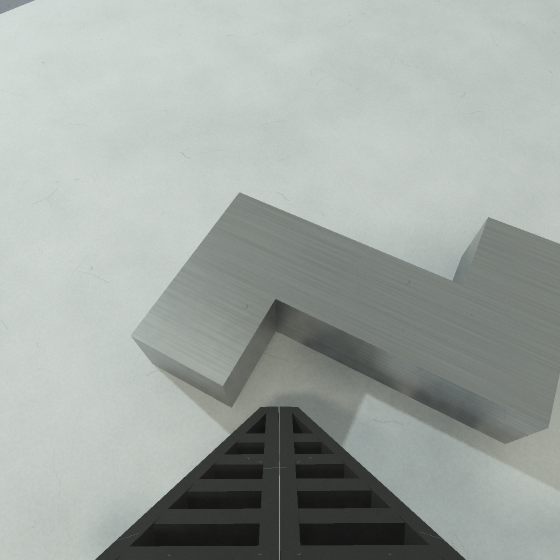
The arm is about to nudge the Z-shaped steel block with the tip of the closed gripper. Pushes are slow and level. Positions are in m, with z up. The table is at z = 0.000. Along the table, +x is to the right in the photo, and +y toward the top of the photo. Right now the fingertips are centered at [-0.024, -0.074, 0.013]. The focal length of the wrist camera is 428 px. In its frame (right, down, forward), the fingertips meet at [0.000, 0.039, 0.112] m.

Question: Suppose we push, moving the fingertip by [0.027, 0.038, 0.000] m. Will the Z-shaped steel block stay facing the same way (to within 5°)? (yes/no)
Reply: yes

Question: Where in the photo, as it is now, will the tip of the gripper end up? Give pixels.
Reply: [367, 299]

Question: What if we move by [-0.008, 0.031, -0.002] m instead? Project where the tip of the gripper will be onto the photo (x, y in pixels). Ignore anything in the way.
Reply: [251, 321]

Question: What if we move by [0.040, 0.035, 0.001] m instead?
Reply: [411, 305]

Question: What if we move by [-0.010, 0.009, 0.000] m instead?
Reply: [240, 393]

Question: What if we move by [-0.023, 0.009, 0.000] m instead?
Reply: [195, 394]

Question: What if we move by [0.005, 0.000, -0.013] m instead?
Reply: [295, 436]
